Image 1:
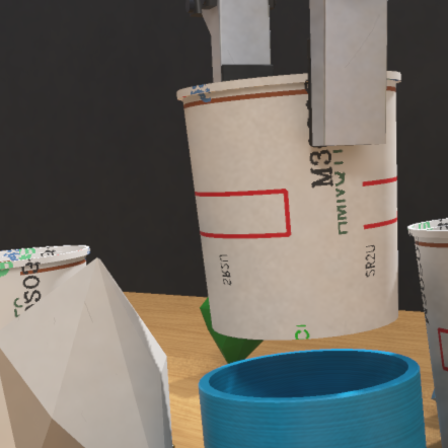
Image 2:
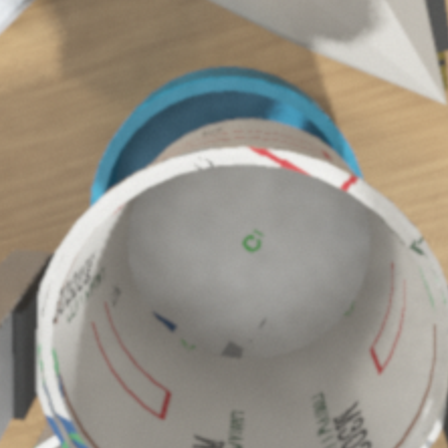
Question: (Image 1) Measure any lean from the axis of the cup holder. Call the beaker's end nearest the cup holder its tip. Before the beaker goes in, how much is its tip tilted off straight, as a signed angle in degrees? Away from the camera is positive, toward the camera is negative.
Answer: +2°
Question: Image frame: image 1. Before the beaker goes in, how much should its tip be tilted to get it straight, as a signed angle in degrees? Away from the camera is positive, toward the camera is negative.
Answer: -2°
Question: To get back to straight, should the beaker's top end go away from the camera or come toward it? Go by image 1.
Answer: Away
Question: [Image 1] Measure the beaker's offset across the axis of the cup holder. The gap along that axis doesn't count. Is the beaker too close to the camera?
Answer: No.
